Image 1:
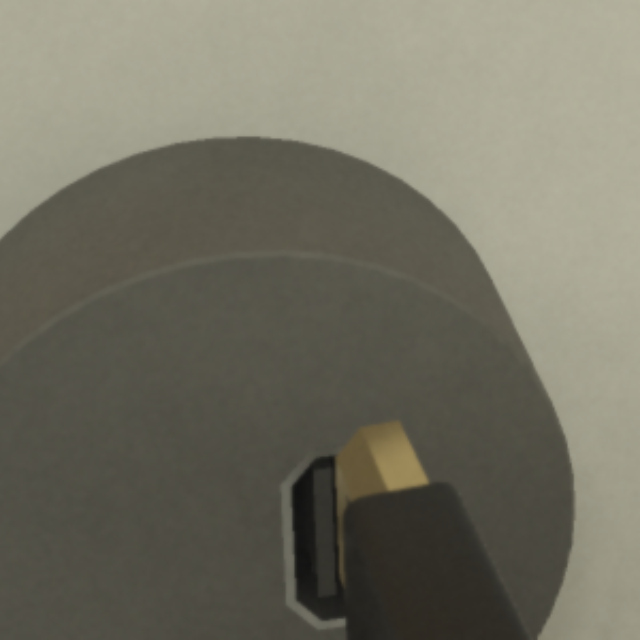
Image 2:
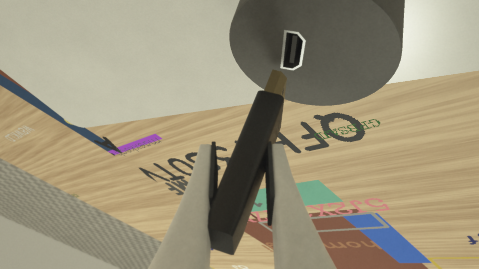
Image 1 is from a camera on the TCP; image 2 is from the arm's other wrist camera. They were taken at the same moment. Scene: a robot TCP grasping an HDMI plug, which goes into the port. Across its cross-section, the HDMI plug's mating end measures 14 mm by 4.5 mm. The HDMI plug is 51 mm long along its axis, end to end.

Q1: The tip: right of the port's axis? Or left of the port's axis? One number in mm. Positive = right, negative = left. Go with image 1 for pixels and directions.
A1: 3.4
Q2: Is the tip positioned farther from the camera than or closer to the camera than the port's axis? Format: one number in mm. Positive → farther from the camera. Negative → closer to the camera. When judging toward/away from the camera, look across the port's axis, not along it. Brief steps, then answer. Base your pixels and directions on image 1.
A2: Image 1: tip at (368, 510), port at (326, 539)
Image 2: tip at (278, 86), port at (292, 51)
Let g be the gap along the axis, d the offset away from image 1's camera, and s the offset to the right in image 1
s ≈ 3.4 mm
In image 1 it looks -1.2 mm out along the axis: 0.57 g + 0.82 d - 0.02 s = -1.2
In image 2 it looks 10.9 mm out along the axis: 0.72 g - 0.67 d + 0.17 s = 10.9
Solving: g = 7.9 mm, d = -6.9 mm
So: -6.9
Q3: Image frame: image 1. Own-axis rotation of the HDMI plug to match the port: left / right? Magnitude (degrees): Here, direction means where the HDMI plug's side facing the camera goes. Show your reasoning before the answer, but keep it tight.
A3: Across its tip, its midline runs from (336, 516) to (399, 504)
Matched to the port, that would run from (336, 516) to (399, 504)
So it's rolled about 0°
So: 0 degrees
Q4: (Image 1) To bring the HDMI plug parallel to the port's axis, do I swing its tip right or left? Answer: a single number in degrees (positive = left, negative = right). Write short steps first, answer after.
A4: Tip at (368, 510)
10 mm back along its center line: (404, 597)
If it were straight, that would be at (391, 596)
The difference has a component of 12.6 px right
At about 15.67 px/mm, that's 12.6 / 15.67 = 0.8 mm
Its back end leans asin(0.8 / 10) = 5° that way, so its tip points left
So: -5
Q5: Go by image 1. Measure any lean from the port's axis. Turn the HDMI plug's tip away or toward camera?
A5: away
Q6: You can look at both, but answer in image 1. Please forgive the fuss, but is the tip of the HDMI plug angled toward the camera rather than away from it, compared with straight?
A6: Yes
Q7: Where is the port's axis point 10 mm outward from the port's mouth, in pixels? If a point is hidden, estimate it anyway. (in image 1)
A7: (344, 621)
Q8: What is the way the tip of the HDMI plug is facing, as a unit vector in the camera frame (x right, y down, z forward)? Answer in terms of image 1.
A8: [-0.33, -0.34, 0.88]
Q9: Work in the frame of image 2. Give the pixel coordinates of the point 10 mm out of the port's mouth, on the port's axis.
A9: (286, 77)
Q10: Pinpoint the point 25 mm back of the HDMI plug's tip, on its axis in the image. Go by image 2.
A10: (253, 154)
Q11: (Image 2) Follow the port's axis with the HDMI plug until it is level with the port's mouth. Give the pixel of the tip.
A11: (283, 67)
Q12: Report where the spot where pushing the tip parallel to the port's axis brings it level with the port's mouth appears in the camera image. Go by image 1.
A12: (352, 450)
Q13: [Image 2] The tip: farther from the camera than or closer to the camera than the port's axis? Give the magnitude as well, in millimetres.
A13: 7.5 mm farther
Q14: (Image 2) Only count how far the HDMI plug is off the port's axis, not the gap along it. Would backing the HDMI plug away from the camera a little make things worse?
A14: Yes
